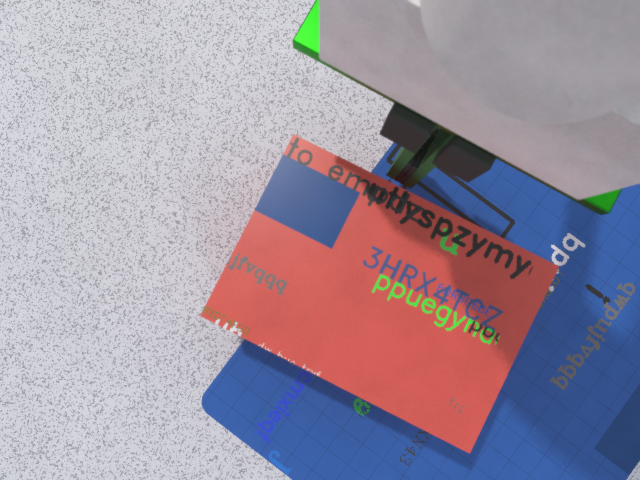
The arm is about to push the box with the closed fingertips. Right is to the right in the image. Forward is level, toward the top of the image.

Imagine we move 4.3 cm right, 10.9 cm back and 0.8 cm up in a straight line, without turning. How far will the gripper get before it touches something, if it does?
About 1.5 cm
